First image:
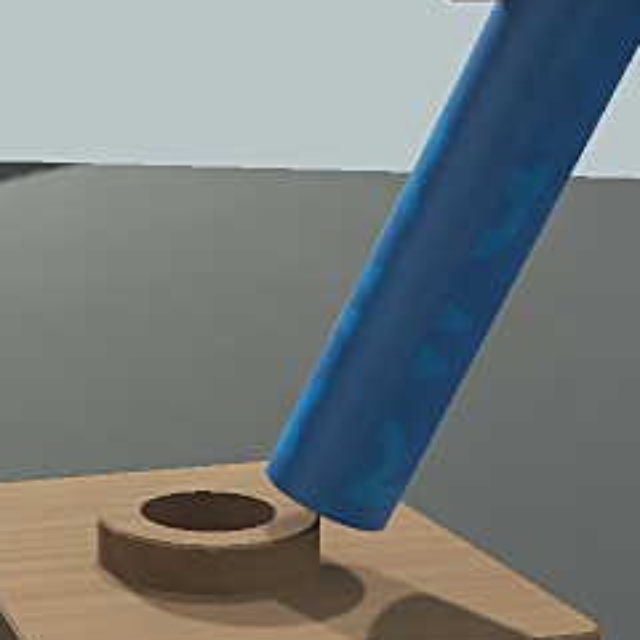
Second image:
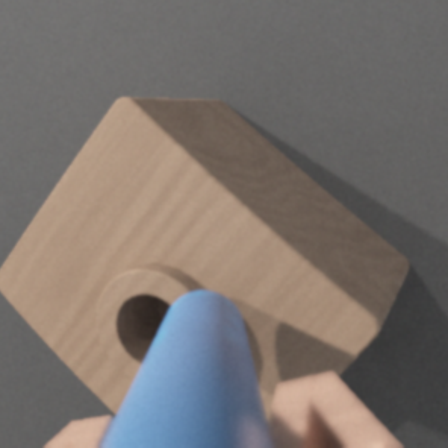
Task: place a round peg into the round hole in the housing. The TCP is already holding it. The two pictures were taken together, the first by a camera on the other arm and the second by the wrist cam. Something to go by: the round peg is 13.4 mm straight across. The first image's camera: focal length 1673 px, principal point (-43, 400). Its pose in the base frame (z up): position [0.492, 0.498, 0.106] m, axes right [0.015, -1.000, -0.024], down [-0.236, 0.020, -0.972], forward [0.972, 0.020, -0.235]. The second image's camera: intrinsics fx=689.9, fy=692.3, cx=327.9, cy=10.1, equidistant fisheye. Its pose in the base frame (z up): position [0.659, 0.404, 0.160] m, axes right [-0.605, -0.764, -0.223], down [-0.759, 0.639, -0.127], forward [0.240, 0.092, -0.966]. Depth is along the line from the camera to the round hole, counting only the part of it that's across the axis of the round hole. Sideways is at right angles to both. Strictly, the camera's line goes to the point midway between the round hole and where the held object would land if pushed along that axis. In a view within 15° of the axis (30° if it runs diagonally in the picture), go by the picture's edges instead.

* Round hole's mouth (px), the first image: (208, 510)
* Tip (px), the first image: (325, 496)
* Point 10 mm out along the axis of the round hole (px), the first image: (209, 419)
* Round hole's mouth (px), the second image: (150, 331)
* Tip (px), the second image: (204, 328)
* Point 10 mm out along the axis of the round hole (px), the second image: (123, 348)
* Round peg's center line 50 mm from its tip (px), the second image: (195, 410)
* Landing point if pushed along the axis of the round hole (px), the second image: (210, 323)
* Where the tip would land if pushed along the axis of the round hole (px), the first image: (324, 523)
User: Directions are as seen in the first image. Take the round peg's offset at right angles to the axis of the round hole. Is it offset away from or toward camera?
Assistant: Toward
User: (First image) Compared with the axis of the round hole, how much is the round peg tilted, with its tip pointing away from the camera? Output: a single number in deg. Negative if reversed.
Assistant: 3
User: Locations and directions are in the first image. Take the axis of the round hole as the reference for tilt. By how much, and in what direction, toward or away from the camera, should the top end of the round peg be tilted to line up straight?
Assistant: 3° away from the camera
